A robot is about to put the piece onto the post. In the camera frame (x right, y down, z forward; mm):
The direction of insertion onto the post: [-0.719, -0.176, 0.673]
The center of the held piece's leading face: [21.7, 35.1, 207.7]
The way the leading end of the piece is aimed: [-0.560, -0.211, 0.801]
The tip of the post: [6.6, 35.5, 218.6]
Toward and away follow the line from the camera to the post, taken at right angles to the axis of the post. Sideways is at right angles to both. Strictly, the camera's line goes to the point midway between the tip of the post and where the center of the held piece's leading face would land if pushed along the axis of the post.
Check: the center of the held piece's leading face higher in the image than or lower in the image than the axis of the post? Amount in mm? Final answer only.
4.3 mm higher

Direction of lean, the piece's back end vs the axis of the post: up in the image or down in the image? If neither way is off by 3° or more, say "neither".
Down

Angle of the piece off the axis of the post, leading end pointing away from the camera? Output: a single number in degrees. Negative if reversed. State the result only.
10

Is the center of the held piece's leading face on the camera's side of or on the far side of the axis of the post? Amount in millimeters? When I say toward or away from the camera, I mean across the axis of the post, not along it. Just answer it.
1.0 mm to the far side
